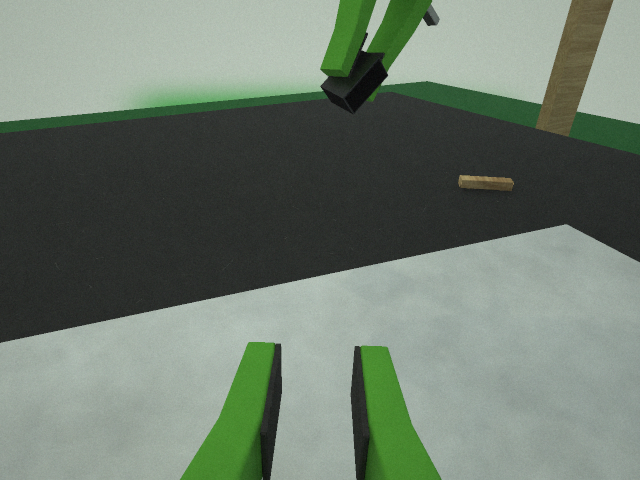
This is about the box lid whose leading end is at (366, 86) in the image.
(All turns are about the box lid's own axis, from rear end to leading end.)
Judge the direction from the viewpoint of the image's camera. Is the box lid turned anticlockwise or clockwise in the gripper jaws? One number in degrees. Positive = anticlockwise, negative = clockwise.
-12
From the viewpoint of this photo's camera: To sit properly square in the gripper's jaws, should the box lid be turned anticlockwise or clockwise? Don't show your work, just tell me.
anticlockwise
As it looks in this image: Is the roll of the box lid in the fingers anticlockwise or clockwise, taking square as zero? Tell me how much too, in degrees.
12° clockwise
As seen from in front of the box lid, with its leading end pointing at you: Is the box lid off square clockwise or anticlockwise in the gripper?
clockwise
